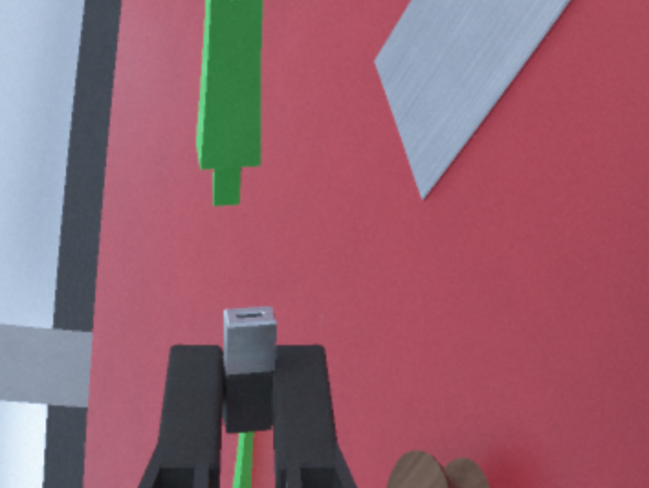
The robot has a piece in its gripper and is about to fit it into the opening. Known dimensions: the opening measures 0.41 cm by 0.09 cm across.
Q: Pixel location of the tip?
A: (226, 204)

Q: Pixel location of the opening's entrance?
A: (250, 314)

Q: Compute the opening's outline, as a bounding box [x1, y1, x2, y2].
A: [236, 311, 264, 317]

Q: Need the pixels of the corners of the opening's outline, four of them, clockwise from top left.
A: (236, 313), (263, 311), (264, 315), (237, 317)

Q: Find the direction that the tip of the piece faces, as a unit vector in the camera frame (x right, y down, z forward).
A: [-0.04, 0.77, 0.64]

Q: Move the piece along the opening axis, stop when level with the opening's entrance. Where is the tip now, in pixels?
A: (225, 316)

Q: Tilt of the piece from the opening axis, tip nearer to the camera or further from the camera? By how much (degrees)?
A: further, 11 degrees

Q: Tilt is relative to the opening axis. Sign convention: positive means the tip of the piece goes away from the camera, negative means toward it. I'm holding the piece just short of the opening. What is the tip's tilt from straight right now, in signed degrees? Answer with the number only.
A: 11

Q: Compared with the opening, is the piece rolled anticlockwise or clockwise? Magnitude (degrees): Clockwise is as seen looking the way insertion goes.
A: Hard to tell from this view: somewhere between 18 degrees clockwise and 10 degrees anticlockwise. A closer look or another angle would help.

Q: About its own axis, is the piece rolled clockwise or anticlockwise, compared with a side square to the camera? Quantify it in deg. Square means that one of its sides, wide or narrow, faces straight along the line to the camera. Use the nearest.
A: Can't tell exactly from this view: probably between 7 degrees clockwise and 21 degrees anticlockwise. A closer look or another angle would help.

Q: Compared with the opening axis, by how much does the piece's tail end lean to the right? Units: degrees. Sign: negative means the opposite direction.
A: 1

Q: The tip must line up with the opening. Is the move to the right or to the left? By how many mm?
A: right, 3.7 mm

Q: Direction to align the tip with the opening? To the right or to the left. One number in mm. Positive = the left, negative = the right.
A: -3.7
